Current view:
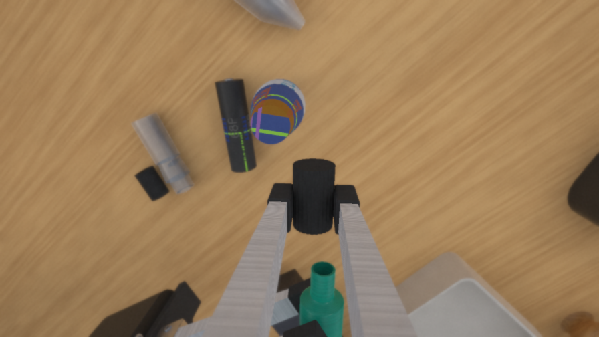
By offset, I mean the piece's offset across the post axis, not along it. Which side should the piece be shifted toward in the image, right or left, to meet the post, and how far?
Right, 4.9 mm
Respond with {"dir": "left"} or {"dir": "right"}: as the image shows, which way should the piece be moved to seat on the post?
{"dir": "right"}
